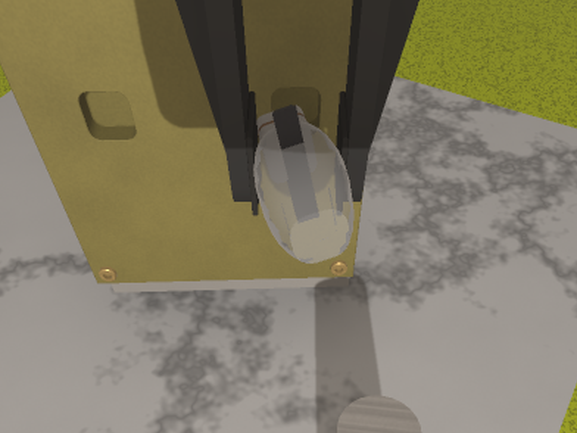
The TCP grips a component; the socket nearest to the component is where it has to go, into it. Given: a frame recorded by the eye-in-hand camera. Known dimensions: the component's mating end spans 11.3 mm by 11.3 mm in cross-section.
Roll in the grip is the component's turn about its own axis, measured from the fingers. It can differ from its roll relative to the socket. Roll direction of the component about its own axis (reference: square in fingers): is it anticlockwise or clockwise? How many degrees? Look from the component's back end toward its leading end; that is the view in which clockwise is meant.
anticlockwise, 13.0°
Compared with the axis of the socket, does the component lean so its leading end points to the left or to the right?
left
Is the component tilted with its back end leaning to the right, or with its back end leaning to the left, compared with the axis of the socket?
right
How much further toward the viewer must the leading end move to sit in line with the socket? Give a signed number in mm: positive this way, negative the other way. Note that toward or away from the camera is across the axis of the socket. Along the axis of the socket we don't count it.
-6.4
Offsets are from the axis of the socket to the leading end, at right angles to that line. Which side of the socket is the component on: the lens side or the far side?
the lens side
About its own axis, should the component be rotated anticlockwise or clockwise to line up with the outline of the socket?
clockwise
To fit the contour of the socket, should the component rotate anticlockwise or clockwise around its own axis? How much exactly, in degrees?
clockwise, 12.1°
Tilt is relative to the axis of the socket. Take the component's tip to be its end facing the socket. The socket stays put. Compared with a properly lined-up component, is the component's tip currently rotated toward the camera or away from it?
The tip is rotated 7.5° away from the camera.
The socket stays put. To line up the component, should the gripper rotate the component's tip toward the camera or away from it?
Rotate the tip 7.5° toward the camera.
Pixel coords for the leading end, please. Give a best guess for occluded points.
(282, 134)
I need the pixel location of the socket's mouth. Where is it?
(296, 113)
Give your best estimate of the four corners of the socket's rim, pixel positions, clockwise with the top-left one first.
(271, 88), (320, 87), (319, 135), (273, 136)
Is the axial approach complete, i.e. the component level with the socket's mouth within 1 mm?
no
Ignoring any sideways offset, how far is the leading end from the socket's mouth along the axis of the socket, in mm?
18.9 mm
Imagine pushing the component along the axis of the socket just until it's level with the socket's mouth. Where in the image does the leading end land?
(280, 88)
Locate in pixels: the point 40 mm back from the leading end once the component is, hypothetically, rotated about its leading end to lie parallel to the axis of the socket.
(287, 255)
